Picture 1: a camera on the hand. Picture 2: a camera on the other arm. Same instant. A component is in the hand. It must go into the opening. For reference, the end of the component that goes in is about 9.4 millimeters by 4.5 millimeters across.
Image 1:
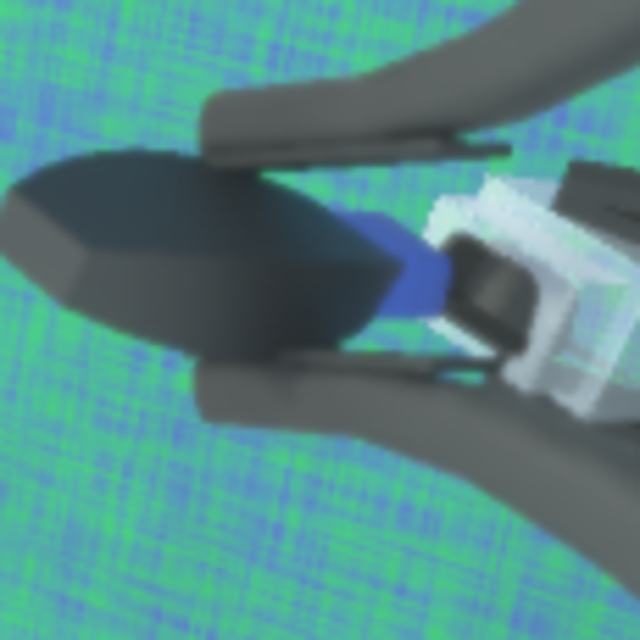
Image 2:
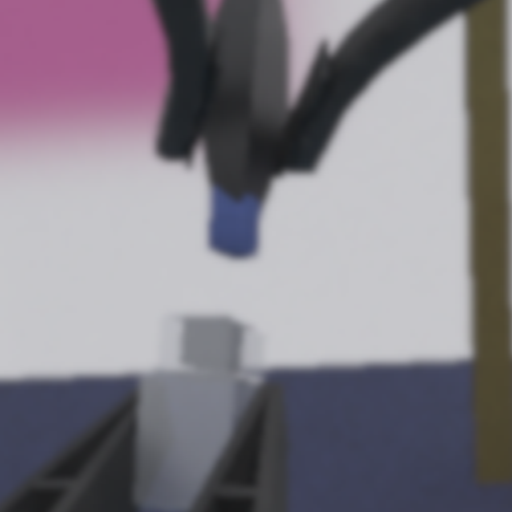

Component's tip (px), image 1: (406, 261)
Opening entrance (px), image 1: (480, 291)
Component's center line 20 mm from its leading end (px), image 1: (230, 254)
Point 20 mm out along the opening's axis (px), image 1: (311, 280)
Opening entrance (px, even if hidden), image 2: (215, 322)
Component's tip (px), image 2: (234, 254)
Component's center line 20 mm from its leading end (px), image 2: (245, 106)
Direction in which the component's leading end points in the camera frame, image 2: [-0.04, 1.00, -0.08]
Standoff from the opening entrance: 9.0 mm
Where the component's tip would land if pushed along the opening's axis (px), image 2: (228, 323)
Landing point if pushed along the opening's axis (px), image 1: (479, 267)
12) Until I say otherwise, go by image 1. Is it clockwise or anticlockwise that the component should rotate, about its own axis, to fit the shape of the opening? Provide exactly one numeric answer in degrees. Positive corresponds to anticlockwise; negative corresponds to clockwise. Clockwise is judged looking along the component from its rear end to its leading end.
3
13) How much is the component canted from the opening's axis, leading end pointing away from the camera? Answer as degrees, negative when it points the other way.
2
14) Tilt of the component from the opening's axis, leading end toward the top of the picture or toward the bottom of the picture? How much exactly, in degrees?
1° up
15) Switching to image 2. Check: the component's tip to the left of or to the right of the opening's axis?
Right
